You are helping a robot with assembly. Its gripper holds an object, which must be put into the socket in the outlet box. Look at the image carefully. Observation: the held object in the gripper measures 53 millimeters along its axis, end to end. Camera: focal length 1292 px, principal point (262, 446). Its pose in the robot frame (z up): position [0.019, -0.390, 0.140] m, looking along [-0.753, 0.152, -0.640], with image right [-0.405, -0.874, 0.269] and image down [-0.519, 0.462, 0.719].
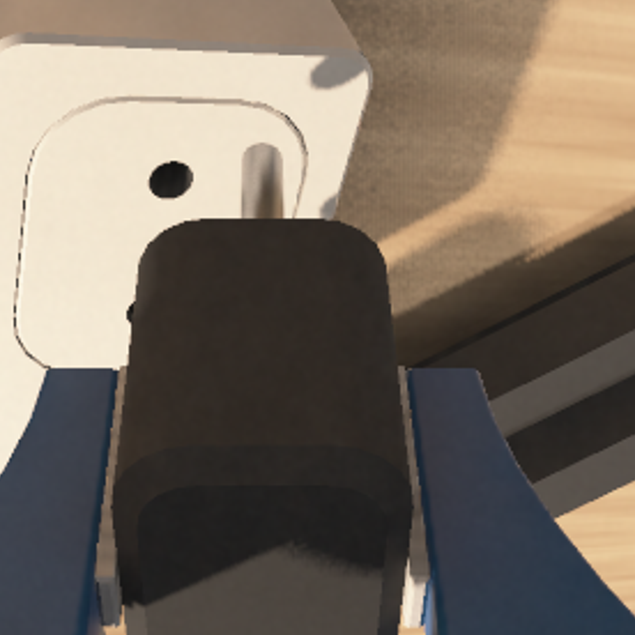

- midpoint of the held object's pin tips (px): (262, 233)
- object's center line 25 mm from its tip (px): (262, 383)
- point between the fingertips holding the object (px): (262, 389)
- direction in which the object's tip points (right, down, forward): [0.00, -0.70, 0.72]
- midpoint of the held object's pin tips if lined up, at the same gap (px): (170, 284)
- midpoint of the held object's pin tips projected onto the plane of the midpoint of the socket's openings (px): (247, 198)
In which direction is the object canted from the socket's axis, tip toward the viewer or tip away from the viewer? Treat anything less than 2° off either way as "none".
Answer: away
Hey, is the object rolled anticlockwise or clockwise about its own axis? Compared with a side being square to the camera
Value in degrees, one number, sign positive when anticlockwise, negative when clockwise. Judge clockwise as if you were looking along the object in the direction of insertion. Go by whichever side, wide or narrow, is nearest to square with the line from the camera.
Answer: 0
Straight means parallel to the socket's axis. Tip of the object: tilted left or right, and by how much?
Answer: Right by 14°
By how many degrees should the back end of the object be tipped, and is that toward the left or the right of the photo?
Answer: 14°, toward the right.
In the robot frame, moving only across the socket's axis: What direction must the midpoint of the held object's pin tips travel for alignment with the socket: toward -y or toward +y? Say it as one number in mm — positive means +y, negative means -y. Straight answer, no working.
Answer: 12
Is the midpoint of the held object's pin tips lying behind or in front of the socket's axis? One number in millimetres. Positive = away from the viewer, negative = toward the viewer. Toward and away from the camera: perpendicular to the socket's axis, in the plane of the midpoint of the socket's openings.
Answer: -2
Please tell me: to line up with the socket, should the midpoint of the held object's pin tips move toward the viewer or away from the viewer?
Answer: away
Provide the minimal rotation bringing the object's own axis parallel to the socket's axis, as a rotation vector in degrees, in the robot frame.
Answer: [12, -10, 0]
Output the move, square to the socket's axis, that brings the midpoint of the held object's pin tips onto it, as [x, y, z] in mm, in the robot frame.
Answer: [-0.1, 11.7, 0.0]
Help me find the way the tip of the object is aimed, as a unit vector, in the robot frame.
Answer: [-0.18, -0.21, -0.96]
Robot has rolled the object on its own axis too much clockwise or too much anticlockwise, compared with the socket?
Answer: anticlockwise
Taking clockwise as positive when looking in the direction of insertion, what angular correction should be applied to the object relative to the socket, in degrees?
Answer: 11°
